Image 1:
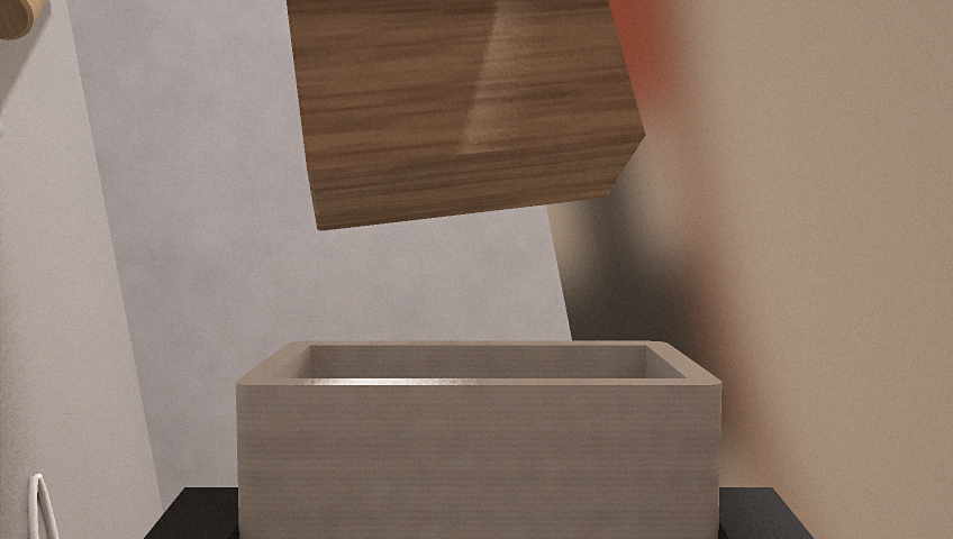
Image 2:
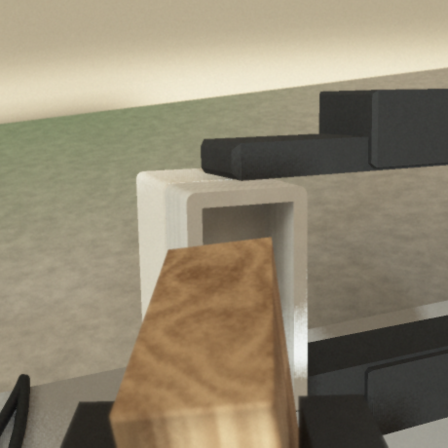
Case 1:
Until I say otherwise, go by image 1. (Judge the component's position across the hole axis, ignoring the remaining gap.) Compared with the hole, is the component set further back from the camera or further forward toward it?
Further back

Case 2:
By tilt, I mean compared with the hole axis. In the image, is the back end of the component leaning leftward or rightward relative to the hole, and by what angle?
Leftward, 10°

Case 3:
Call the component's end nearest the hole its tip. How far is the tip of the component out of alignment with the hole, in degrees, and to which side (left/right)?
10 degrees, right

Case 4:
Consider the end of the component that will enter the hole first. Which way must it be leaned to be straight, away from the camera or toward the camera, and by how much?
Away from the camera, 23°

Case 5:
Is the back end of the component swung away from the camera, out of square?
Yes

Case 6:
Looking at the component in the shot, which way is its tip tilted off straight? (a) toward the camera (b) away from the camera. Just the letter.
a
